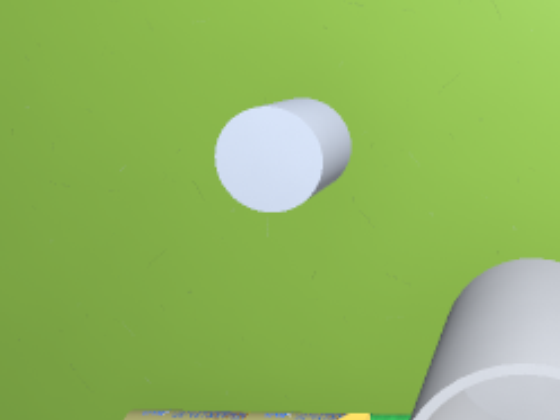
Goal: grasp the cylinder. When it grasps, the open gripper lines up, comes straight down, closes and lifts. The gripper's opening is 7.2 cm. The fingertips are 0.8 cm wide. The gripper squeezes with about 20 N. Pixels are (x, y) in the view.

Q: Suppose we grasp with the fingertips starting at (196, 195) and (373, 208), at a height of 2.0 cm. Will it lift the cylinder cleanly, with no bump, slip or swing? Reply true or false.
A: false
